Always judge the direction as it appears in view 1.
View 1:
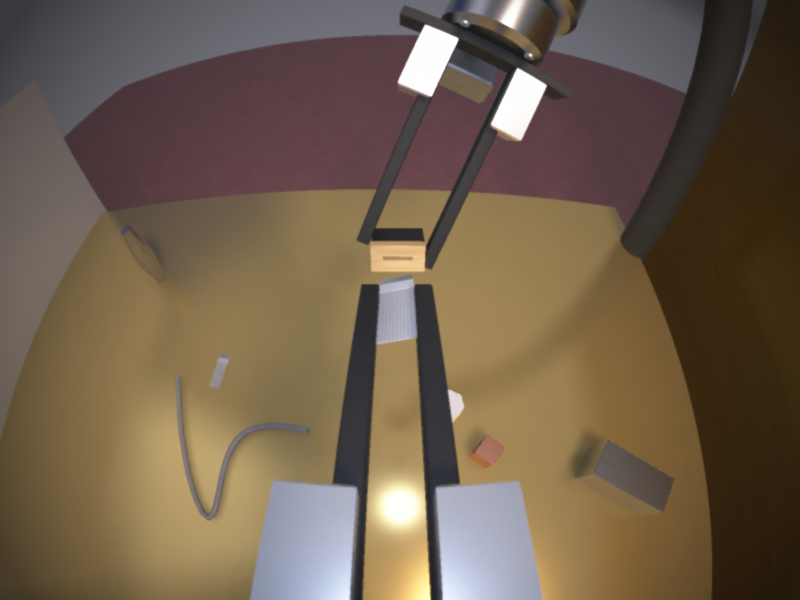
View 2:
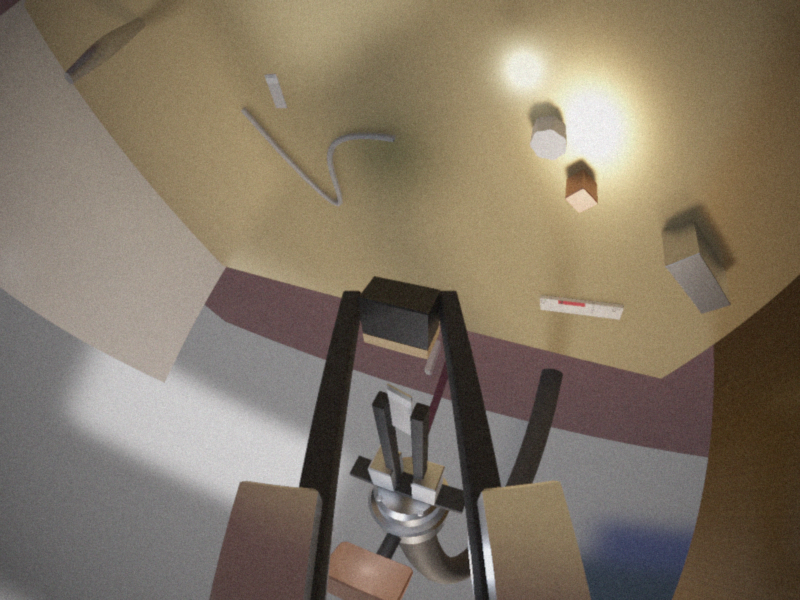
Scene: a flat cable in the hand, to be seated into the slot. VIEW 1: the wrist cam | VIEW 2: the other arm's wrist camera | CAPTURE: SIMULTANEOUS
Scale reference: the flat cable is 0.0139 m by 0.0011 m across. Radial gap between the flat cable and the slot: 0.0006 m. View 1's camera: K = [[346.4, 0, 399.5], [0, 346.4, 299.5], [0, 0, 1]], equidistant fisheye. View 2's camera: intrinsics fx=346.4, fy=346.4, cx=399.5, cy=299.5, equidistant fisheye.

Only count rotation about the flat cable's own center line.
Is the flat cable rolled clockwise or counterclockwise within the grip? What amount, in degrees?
counterclockwise, 13°
